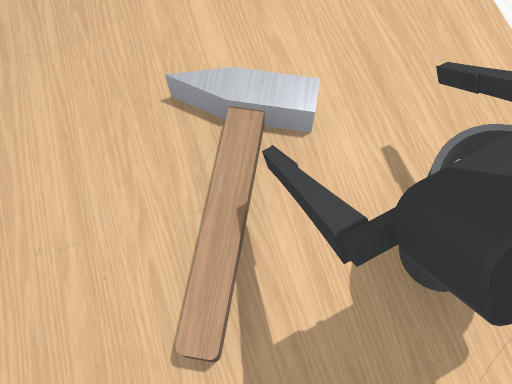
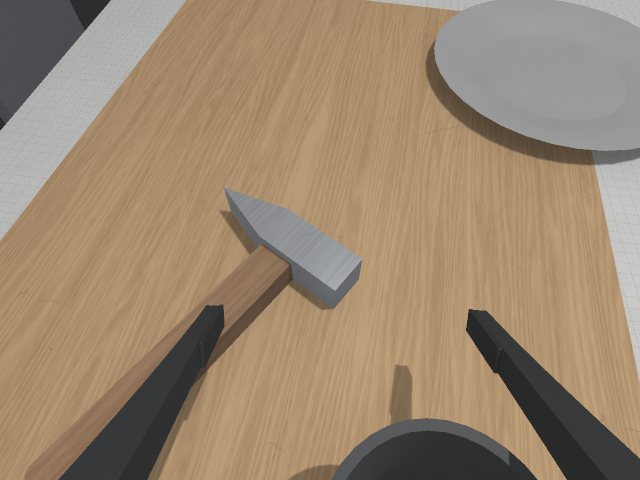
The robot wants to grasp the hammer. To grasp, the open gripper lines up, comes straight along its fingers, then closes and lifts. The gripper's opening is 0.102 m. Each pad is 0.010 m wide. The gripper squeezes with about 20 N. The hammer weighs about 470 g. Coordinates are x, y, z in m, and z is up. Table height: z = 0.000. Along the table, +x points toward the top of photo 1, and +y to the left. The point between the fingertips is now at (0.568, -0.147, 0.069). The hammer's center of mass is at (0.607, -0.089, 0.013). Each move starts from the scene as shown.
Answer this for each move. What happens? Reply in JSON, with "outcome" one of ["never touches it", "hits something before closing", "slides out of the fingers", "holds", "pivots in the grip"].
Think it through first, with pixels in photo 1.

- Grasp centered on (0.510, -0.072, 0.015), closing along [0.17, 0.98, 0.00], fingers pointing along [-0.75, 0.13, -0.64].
Open fingertips: (141, 233) and (309, 261)
Their height above the table: 0.015 m
Way in: clear.
The fingers overlap it by 0.013 m from their tips.
Width at the pads: 0.023 m
Once gripped, the pads press on it head-on.
Weight: about 470 g
Center of mass: (252, 108)
That's more twist than the pads can resist.
Answer: {"outcome": "pivots in the grip"}

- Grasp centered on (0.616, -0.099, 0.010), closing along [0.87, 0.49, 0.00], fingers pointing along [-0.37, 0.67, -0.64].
Open fingertips: (232, 47) and (306, 157)
Their height above the table: 0.010 m
Way in: clear.
The fingers overlap it by 0.031 m from their tips.
Width at the pads: 0.045 m
Once gripped, the pads press on it head-on.
Weight: about 470 g
Center of mass: (252, 108)
The pads can hold that.
Answer: {"outcome": "holds"}

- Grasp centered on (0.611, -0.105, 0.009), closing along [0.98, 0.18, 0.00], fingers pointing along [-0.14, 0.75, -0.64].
Open fingertips: (263, 48) and (292, 173)
Their height above the table: 0.009 m
Way in: clear.
The fingers overlap it by 0.033 m from their tips.
Width at the pads: 0.035 m
Once gripped, the pads press on it head-on.
Weight: about 470 g
Center of mass: (252, 108)
The pads can hold that.
Answer: {"outcome": "holds"}

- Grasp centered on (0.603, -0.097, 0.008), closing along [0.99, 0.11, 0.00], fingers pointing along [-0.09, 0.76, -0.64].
Open fingertips: (256, 56) and (275, 185)
Their height above the table: 0.008 m
Way in: clear.
The fingers overlap it by 0.034 m from their tips.
Width at the pads: 0.035 m
Once gripped, the pads press on it about 10° from head-on.
Weight: about 470 g
Center of mass: (252, 108)
The pads can hold that.
Answer: {"outcome": "holds"}
